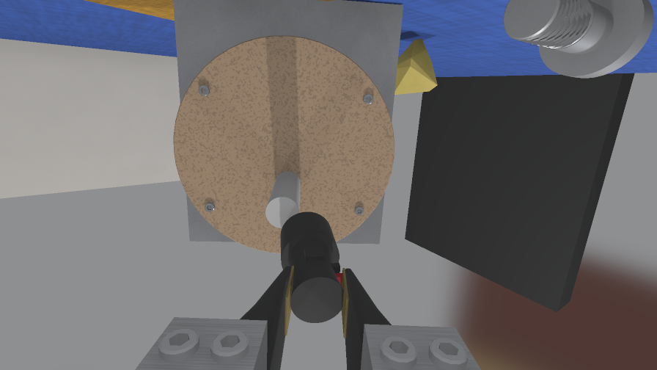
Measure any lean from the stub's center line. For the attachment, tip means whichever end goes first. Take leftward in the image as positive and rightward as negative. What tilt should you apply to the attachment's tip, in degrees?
-5°
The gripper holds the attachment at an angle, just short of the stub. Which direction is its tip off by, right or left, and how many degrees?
Left, 5 degrees
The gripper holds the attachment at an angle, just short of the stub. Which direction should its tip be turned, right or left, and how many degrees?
Right, 5 degrees
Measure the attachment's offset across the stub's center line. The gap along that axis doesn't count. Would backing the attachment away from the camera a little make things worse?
Yes
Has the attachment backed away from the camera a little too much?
Yes
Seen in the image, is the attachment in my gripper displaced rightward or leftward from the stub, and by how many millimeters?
Rightward, 11.2 mm
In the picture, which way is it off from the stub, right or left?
right
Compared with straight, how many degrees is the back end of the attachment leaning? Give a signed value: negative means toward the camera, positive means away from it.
+4°
